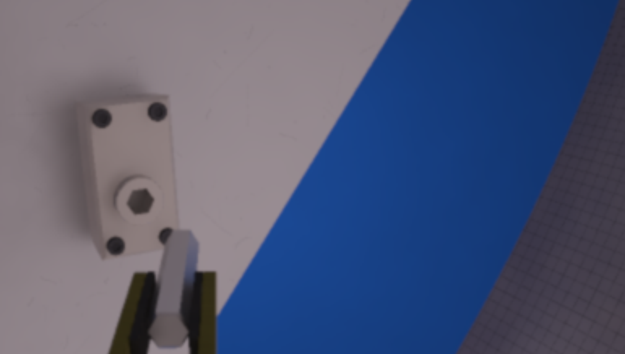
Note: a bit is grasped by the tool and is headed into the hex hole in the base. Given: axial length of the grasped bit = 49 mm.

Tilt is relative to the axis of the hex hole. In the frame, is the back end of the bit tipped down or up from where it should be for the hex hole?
down
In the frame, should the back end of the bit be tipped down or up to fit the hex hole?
up
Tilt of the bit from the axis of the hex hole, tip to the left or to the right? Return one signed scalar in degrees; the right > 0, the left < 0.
20
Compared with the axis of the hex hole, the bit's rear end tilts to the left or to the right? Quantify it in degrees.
20° left
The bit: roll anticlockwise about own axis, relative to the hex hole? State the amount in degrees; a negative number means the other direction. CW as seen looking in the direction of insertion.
-2
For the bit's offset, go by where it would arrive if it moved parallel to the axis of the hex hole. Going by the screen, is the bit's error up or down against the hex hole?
The error is down on the screen.
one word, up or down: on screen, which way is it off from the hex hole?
down
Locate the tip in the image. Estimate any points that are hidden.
[182, 243]
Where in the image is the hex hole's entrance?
[140, 201]
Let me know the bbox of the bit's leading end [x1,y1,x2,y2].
[168, 230, 196, 254]
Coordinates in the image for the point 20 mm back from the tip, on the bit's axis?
[177, 272]
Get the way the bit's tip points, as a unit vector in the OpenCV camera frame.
[-0.02, -0.43, 0.90]
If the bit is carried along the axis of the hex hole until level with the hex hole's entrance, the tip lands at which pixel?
[145, 207]
